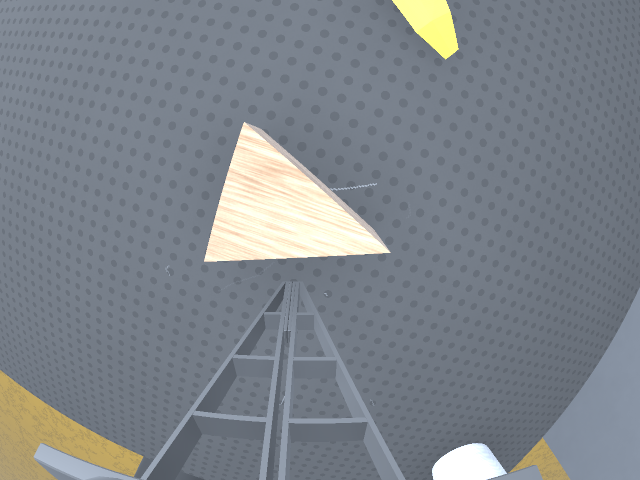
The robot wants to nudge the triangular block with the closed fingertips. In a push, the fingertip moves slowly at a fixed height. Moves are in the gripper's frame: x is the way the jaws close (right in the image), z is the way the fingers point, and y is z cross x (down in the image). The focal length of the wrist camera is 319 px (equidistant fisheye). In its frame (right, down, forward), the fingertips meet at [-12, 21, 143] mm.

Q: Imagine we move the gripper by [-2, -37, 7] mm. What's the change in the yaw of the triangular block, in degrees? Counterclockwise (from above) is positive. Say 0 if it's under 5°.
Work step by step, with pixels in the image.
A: The push goes from [292, 287] to [285, 205].
In the image, it goes mostly up.
The center of mass is at [283, 205]. Projected to the push's height, it's at [285, 201].
The push's line passes through the center of mass.
Pushing up, through the center of mass, slides it with almost no turn.
Answer: 0
